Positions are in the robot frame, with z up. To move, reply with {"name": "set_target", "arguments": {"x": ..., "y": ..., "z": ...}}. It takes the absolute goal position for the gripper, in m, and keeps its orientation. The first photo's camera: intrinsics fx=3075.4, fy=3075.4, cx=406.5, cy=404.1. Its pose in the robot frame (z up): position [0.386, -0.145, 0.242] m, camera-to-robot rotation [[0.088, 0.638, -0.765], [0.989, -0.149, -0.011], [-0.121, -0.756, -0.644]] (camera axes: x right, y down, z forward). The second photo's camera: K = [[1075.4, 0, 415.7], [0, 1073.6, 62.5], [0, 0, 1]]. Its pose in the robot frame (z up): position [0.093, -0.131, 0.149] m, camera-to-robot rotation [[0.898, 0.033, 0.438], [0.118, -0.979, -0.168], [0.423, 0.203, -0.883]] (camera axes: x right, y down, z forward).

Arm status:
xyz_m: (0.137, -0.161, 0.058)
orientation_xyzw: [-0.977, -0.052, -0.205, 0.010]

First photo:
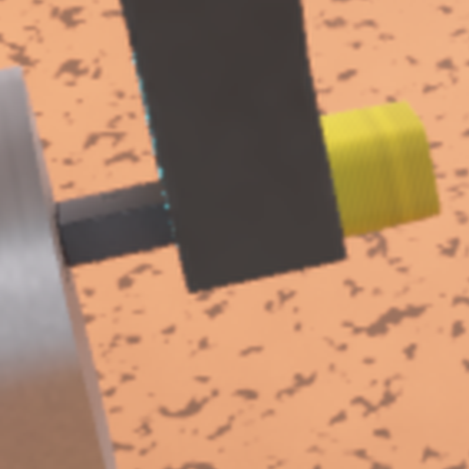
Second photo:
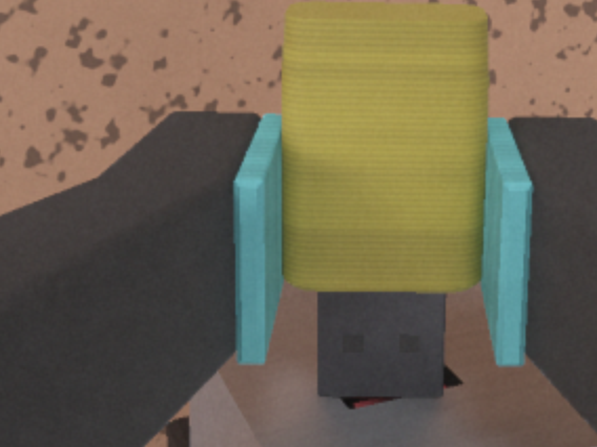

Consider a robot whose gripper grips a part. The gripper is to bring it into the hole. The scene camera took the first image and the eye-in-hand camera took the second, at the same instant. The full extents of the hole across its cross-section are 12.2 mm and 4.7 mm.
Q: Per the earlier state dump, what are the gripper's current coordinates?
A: (0.137, -0.161, 0.058)
